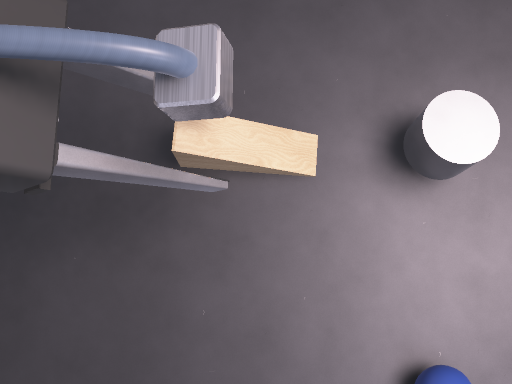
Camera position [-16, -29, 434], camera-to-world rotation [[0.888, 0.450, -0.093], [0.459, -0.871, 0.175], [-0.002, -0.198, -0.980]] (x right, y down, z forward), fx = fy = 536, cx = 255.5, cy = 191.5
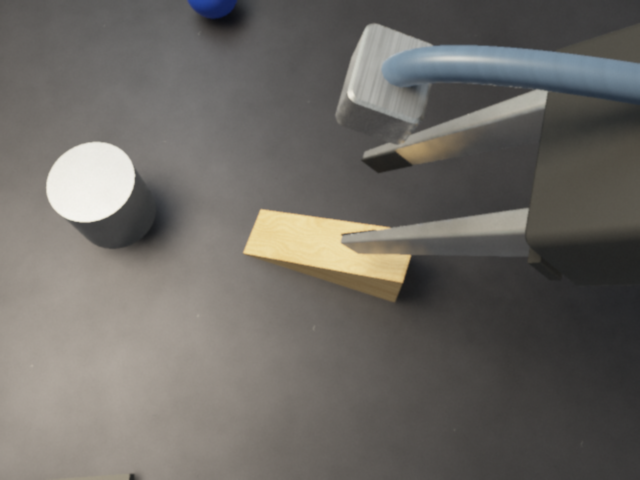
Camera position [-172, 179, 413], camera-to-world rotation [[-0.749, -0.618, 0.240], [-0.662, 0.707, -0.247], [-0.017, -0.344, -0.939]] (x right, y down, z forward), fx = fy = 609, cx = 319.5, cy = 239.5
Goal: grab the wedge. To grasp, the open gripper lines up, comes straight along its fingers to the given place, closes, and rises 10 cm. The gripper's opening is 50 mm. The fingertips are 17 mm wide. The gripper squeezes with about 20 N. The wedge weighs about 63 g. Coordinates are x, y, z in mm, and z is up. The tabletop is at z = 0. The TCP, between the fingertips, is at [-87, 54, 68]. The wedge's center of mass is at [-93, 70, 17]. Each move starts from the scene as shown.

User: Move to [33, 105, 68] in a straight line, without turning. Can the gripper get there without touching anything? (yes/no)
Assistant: yes

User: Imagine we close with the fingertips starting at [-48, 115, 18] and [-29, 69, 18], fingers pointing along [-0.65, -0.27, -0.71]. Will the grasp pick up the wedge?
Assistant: No

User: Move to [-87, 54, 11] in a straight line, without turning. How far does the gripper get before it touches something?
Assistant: About 26 mm

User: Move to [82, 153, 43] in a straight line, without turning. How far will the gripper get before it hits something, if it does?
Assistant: About 148 mm

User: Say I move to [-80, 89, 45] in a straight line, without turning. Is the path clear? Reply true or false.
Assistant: true

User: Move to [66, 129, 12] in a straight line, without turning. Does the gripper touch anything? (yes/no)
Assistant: yes
